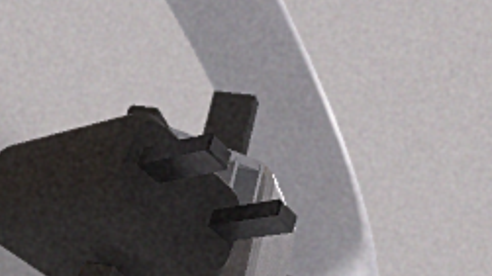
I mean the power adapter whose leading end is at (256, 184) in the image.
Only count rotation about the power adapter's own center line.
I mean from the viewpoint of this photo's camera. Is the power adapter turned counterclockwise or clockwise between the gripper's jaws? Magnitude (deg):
clockwise, 10 degrees
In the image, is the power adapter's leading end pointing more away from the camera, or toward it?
toward
